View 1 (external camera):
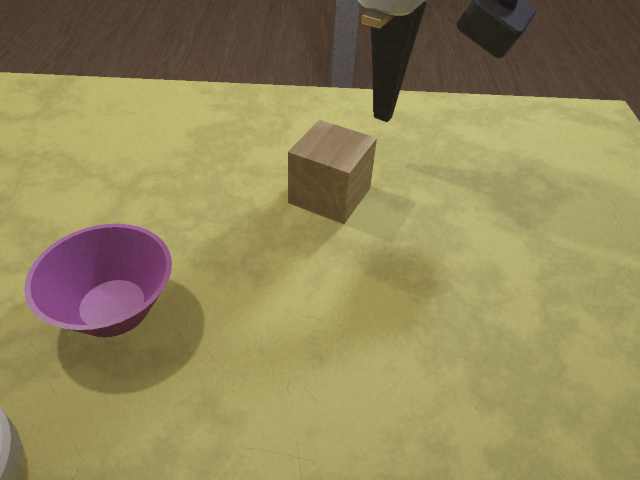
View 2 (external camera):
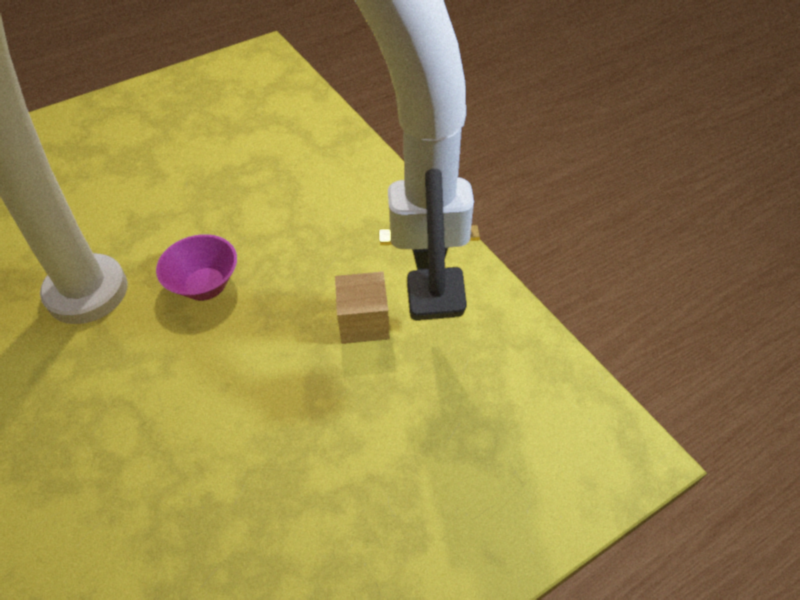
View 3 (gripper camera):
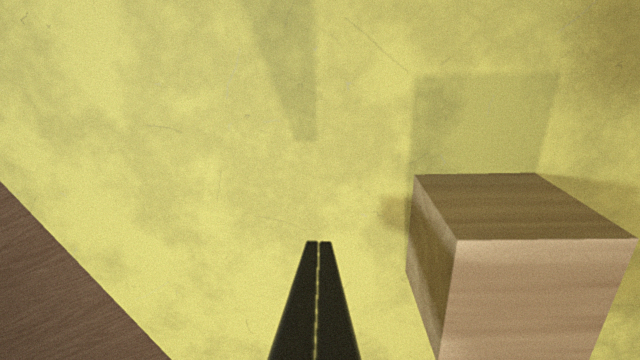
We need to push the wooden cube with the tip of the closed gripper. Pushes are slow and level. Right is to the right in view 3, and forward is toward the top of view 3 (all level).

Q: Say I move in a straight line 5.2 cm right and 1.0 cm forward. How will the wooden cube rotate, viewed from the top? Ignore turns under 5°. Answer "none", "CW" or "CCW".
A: CW

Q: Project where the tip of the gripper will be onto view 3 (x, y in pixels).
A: (480, 232)

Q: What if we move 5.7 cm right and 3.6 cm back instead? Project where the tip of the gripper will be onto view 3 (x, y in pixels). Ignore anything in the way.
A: (469, 337)

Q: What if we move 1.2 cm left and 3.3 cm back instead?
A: (287, 330)

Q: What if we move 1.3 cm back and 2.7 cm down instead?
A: (319, 244)

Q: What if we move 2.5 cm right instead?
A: (392, 257)
